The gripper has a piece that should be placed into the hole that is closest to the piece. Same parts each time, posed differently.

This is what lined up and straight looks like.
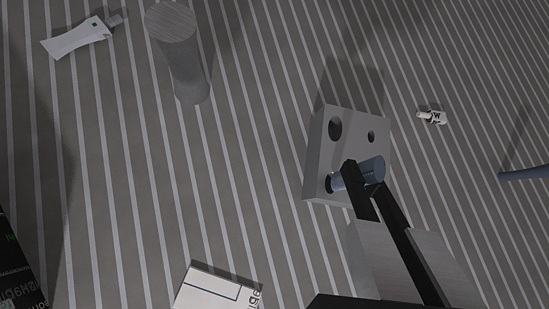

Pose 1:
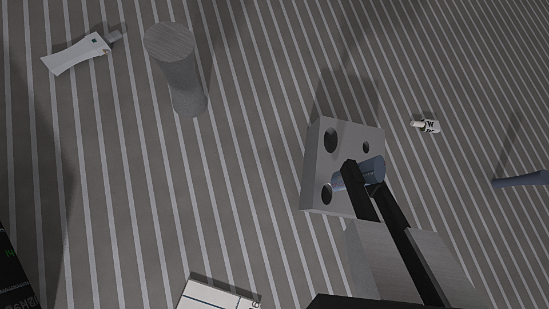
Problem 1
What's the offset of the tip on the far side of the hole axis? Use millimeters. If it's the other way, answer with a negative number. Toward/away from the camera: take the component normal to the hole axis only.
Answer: +3
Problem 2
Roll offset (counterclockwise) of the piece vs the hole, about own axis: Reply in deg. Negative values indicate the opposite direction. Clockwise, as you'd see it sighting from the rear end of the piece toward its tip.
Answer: -1
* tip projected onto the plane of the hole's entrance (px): (327, 184)
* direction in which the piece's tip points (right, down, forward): [-0.18, 0.24, 0.95]

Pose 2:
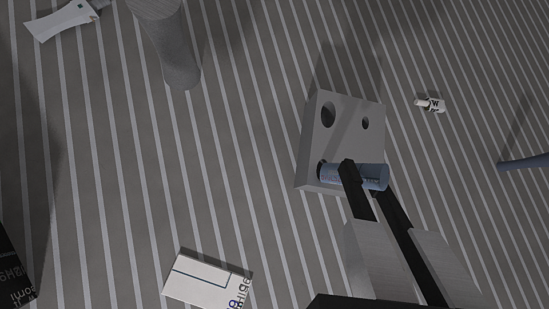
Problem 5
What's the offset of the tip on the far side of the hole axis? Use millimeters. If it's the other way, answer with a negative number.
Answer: -2
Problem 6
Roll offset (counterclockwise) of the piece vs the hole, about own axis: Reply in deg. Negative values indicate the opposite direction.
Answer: 0
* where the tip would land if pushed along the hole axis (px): (322, 173)
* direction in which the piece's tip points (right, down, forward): [-0.41, 0.03, 0.91]
